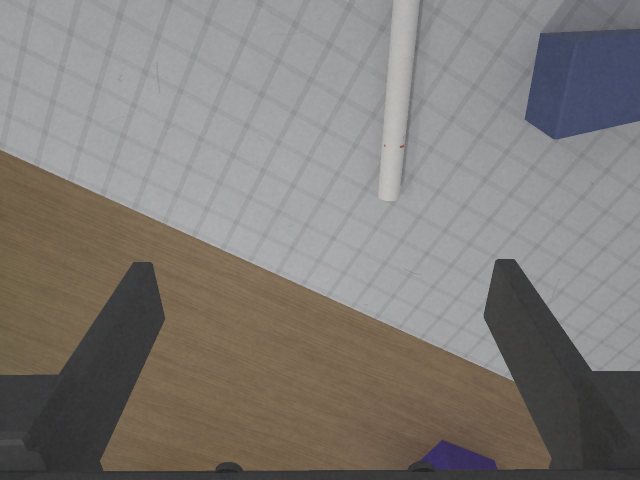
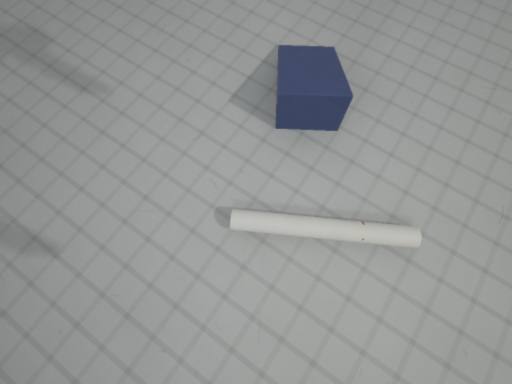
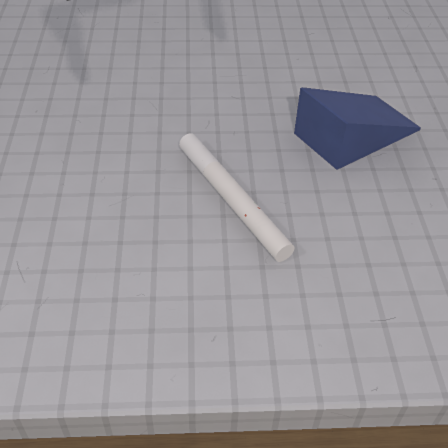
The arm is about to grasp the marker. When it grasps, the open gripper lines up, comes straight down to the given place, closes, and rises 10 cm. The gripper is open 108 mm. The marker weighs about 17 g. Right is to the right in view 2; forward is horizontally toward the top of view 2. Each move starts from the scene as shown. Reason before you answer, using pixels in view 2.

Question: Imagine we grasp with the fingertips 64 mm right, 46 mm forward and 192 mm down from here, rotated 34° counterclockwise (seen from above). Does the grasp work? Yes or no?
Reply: Open fingertips: (380, 177) and (476, 302)
Their height above the table: 10 mm
Way in: clear.
The fingers overlap it by 6 mm from their tips.
They meet a corner or a slope.
That's too steep for friction to hold.
Answer: No

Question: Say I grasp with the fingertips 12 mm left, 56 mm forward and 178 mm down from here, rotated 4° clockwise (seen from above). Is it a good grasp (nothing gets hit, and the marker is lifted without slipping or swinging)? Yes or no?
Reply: Open fingertips: (319, 296) and (331, 152)
Their height above the table: 23 mm
Way in: clear.
Between the pads: nothing. They close 7 mm short of it.
Answer: No

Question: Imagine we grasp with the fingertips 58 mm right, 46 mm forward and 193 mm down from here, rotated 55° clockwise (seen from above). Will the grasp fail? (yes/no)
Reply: Open fingertips: (358, 272) and (468, 200)
Their height above the table: 9 mm
Way in: clear.
The fingers overlap it by 7 mm from their tips.
They meet a corner or a slope.
That's too steep for friction to hold.
Answer: yes

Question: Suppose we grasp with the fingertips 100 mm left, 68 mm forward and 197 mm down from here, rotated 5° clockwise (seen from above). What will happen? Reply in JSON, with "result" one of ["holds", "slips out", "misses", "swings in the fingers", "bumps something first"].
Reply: Open fingertips: (191, 279) and (223, 151)
Their height above the table: 5 mm
Way in: clear.
Between the pads: nothing. They close 8 mm to the side of it.
Answer: {"result": "misses"}

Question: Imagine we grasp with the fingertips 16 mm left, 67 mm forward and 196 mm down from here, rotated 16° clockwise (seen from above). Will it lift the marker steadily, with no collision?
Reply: Open fingertips: (293, 276) and (333, 153)
Their height above the table: 6 mm
Way in: clear.
The fingers overlap it by 11 mm from their tips.
Width at the pads: 18 mm
Once gripped, the pads press on it head-on.
Weight: about 17 g
Center of mass: (322, 228), 9 mm horizontally from the middle of where it's gripped
The pads can hold that.
Answer: Yes

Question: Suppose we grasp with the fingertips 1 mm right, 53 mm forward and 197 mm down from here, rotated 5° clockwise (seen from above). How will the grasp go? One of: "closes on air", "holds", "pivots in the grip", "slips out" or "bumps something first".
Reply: Open fingertips: (331, 300) and (343, 165)
Their height above the table: 5 mm
Way in: clear.
The fingers overlap it by 11 mm from their tips.
Width at the pads: 16 mm
Once gripped, the pads press on it head-on.
Weight: about 17 g
Center of mass: (322, 228), 13 mm horizontally from the middle of where it's gripped
The pads can hold that.
Answer: holds
